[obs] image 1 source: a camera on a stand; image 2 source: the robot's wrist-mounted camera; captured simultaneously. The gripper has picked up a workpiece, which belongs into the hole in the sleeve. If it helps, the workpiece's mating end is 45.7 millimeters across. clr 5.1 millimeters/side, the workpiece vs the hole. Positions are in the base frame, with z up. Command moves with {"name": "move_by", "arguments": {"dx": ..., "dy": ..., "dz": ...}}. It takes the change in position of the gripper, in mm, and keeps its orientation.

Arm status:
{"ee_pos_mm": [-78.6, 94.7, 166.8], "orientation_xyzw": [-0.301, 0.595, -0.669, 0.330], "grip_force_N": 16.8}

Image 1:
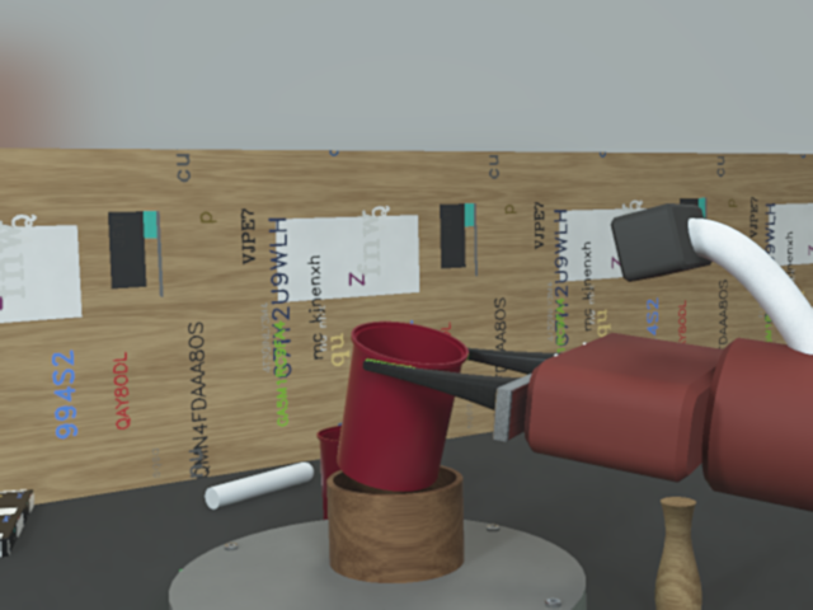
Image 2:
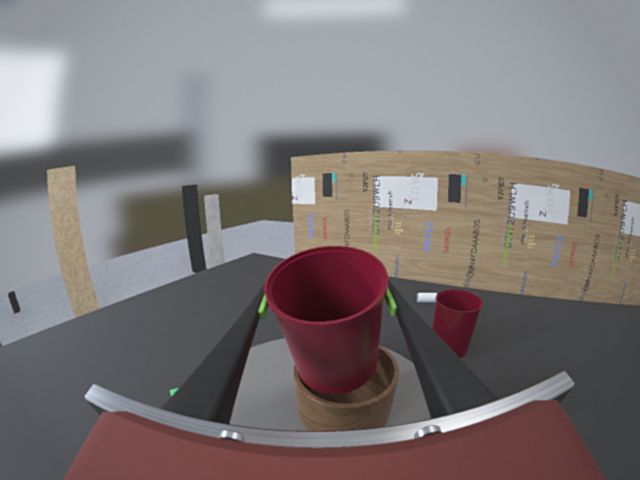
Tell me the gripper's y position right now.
94.7 mm

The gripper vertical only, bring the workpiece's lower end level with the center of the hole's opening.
{"name": "move_by", "arguments": {"dx": 0.0, "dy": 0.0, "dz": -6.5}}
